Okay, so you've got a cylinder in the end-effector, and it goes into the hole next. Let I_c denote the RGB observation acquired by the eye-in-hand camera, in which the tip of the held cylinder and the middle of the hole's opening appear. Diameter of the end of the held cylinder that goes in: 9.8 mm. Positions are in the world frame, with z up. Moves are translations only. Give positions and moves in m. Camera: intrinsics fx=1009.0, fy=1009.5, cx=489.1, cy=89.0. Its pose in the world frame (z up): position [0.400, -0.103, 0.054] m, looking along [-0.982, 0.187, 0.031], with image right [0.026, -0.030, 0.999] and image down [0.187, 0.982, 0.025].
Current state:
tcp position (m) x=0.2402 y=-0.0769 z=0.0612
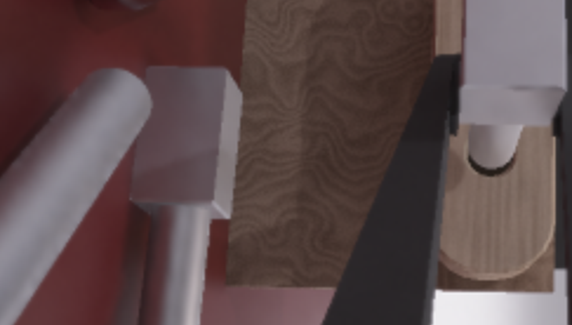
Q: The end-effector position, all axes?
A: x=0.2402 y=-0.0769 z=0.0612
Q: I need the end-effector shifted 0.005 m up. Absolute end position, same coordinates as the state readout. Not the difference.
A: x=0.2402 y=-0.0769 z=0.0662
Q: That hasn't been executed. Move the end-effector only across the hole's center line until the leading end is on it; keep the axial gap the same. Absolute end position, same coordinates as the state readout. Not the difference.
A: x=0.2402 y=-0.0769 z=0.0613
